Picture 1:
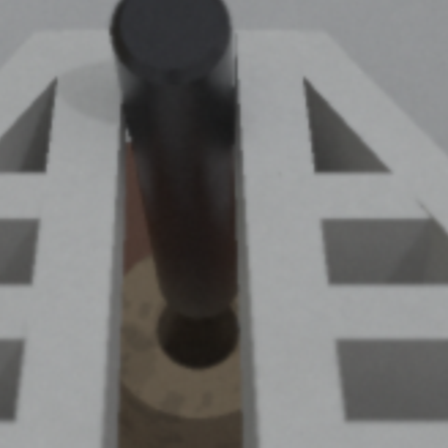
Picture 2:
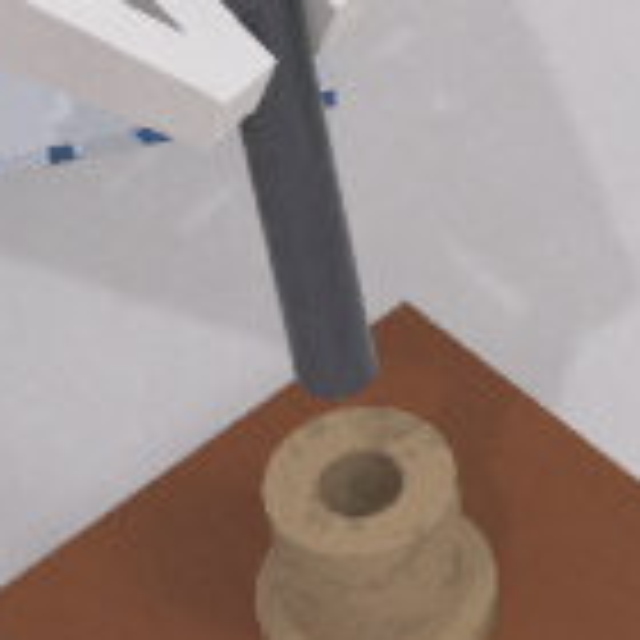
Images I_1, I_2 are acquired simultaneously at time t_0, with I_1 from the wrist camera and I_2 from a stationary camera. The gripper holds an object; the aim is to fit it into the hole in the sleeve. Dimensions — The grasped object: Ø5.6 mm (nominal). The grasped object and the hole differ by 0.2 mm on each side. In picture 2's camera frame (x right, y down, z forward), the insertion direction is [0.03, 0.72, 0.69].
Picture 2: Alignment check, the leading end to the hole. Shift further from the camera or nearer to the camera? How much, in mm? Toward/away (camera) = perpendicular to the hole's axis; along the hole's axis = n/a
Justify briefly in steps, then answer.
Picture 2: leading end at (337, 377), hole at (359, 480)
Picture 1: leading end at (199, 279), hole at (198, 328)
Let g be the gap along the axis, d the offset away from picture 2's camera, and s the offset to the right in picture 2
s ≈ -0.4 mm
In picture 2 it looks 7.1 mm out along the axis: 0.64 g + 0.76 d = 7.1
In picture 1 it looks 3.2 mm out along the axis: 0.36 g - 0.7 d + 0.61 s = 3.2
Solving: g = 10.5 mm, d = 0.5 mm
=> 0.5 mm nearer

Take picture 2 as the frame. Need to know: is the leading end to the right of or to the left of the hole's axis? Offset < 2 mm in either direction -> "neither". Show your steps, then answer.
Leading end at (337, 377), hole at (359, 480)
Gap along the axis ≈ 10.5 mm
Pushed straight in, it lands at (353, 476)
Its miss has a component of 5.8 px to the left
Scale that way ≈ 14.37 px/mm
Offset = 5.8 / 14.37 = 0.4 mm
=> neither

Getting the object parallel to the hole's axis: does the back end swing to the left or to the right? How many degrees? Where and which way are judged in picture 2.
2 degrees right

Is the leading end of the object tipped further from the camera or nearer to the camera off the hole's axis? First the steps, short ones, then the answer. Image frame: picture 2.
Leading end at (337, 377)
30 mm back along its center line: (261, 24)
If it were straight, that would be at (286, 54)
The difference has a component of 35.3 px further from the camera
At about 10.82 px/mm, that's 35.3 / 10.82 = 3.3 mm
Its back end leans asin(3.3 / 30) = 6° that way, so its leading end points nearer to the camera
=> nearer
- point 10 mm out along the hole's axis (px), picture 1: (199, 274)
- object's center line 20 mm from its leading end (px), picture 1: (187, 177)
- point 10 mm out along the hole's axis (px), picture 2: (344, 385)
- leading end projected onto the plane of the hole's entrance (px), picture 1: (198, 336)
